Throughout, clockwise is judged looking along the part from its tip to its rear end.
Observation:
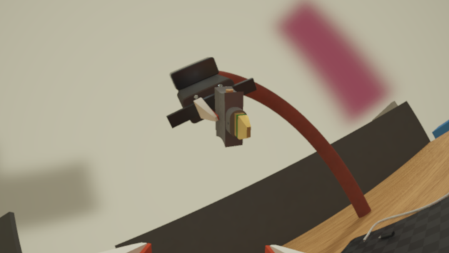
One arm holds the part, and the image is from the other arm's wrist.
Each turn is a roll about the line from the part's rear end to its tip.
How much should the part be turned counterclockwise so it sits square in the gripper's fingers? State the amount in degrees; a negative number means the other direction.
20
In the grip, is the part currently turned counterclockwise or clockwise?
clockwise
